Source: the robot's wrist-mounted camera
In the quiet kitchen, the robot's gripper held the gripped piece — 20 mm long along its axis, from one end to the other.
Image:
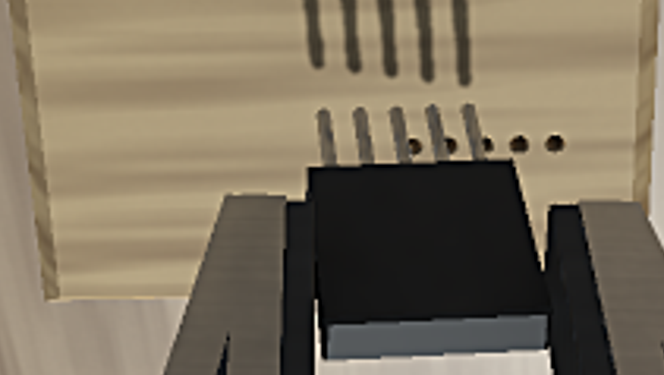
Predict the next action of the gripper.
Swing the gripped piece's tail end 4° left and 6° towards the camera, pivoting on its tip. Twist it 3° counterclockwise, as seen from its tail end. Shift the gripped piece 5.9 mm right and 4.6 mm away from the camera. Then guide it straight in.
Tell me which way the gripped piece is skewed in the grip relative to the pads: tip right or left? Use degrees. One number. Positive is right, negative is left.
-5
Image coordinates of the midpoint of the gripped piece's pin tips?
(395, 111)
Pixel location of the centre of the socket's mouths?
(483, 145)
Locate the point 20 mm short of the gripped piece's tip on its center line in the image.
(437, 336)
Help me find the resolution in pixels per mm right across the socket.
14.0
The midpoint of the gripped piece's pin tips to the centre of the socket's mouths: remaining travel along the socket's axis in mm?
1.5 mm
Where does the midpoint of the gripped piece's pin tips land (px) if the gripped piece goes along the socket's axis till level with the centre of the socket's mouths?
(395, 98)
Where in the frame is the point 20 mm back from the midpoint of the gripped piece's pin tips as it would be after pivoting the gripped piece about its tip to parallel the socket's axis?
(408, 314)
